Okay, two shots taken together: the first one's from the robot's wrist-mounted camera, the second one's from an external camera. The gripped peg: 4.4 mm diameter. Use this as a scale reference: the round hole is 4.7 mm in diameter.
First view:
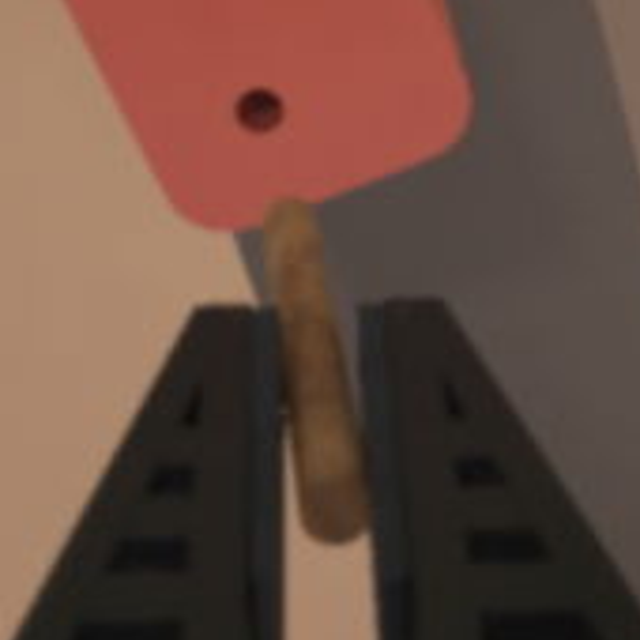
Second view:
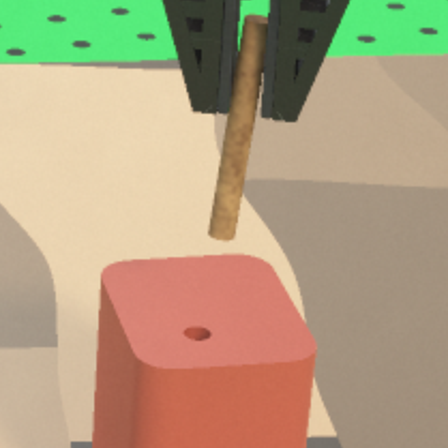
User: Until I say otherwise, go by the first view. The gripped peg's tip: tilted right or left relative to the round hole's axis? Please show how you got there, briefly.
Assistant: Tip at [289, 221]
30 mm back along its center line: [324, 438]
If it were straight, that would be at [291, 479]
The difference has a component of 32.1 px right
At about 15.98 px/mm, that's 32.1 / 15.98 = 2.0 mm
Its rear end leans asin(2.0 / 30) = 4° that way, so its tip points left
=> Left

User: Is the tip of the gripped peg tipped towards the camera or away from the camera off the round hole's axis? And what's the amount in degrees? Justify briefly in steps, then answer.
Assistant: Tip at [289, 221]
30 mm back along its center line: [324, 438]
If it were straight, that would be at [291, 479]
The difference has a component of 39.0 px towards the camera
At about 13.45 px/mm, that's 39.0 / 13.45 = 2.9 mm
Its rear end leans asin(2.9 / 30) = 6° that way, so its tip points away from the camera
=> Away, 6°
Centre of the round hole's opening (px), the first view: [259, 111]
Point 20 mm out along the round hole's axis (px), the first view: [256, 226]
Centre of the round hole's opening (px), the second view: [197, 333]
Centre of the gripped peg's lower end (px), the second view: [221, 235]
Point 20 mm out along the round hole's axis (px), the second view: [205, 227]
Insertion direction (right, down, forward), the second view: [0.00, 0.87, 0.49]
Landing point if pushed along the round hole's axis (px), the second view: [213, 336]
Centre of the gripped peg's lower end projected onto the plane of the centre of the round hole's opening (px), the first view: [288, 112]

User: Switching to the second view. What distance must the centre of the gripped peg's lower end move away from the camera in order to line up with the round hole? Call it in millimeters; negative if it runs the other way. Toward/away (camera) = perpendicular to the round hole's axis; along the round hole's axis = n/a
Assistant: 0.5
